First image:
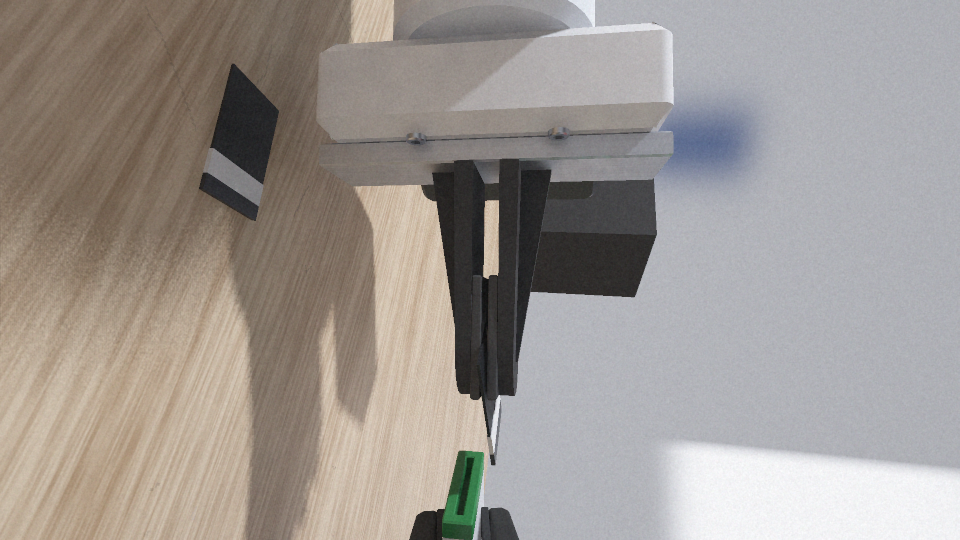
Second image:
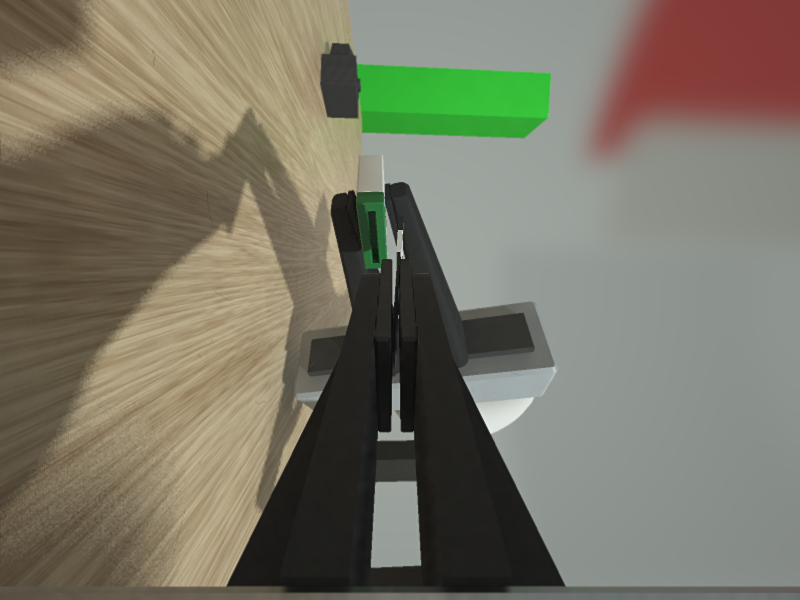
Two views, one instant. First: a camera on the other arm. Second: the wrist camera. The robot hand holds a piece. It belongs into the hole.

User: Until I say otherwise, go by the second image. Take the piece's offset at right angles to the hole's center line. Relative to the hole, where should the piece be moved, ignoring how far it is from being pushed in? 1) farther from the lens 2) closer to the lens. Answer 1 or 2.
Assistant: 1
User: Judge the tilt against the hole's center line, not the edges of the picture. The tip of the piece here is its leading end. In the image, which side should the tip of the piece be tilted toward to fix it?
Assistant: Left
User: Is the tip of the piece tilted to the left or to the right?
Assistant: The tip is tilted to the right.
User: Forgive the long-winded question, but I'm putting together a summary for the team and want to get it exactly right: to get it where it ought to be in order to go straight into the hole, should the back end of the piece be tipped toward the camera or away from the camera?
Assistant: Toward
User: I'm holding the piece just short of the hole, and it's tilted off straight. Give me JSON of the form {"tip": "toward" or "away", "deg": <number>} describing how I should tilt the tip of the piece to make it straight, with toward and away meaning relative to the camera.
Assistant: {"tip": "away", "deg": 10}
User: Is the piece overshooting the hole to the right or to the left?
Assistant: right
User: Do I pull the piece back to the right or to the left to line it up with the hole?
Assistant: left
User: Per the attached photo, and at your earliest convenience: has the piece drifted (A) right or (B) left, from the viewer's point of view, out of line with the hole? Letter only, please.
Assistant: A
